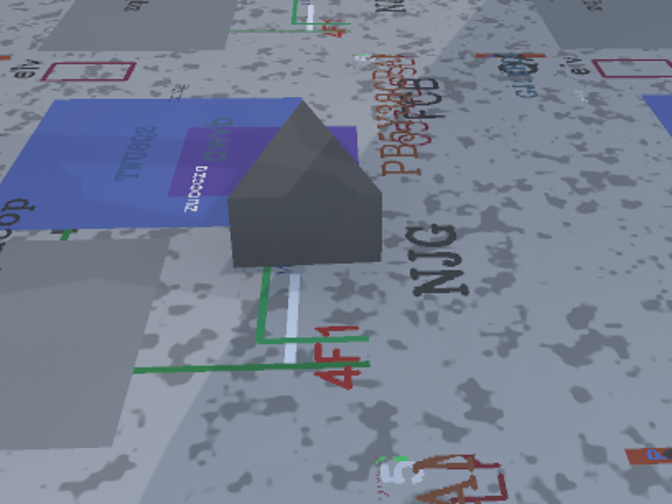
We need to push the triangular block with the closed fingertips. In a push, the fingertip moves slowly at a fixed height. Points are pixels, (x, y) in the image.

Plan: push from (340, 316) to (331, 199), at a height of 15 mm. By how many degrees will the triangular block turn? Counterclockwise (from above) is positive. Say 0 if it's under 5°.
16
